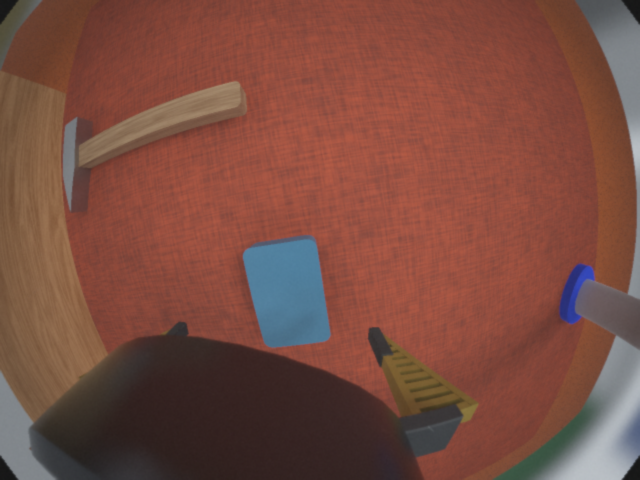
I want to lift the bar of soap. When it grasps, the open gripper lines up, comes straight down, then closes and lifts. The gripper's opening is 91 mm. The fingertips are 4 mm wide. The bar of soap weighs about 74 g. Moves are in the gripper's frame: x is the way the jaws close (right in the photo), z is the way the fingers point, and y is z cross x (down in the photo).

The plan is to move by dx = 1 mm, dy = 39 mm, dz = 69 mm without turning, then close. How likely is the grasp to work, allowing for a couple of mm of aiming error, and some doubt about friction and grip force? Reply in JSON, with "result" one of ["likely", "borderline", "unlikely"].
{"result": "borderline"}

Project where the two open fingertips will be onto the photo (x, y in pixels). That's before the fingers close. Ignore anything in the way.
(234, 328) and (346, 330)

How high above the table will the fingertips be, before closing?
10 mm

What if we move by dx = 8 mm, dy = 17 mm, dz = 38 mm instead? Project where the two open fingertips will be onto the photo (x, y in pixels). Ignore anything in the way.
(227, 324) and (365, 325)

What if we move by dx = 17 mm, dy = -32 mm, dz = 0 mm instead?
(208, 270) and (407, 270)

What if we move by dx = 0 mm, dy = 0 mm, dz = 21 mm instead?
(203, 311) and (359, 314)

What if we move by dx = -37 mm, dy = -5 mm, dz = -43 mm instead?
(84, 347) and (282, 390)

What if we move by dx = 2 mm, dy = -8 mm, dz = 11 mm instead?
(197, 306) and (368, 309)

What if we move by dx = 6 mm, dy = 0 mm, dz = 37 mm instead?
(222, 301) and (364, 302)

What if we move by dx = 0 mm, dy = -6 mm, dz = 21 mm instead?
(202, 301) and (360, 304)
